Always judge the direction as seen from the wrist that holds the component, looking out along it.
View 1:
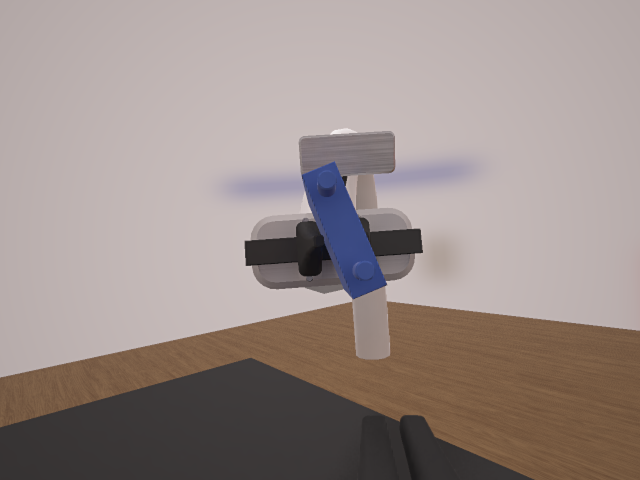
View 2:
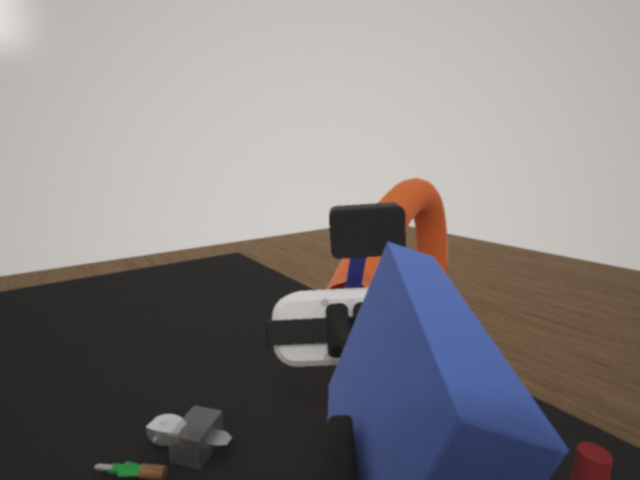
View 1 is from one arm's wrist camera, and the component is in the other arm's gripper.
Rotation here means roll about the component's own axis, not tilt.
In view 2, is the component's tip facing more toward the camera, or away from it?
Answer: away
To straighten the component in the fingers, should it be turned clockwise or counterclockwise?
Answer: counterclockwise
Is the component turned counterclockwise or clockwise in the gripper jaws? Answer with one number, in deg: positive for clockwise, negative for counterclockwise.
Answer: 18
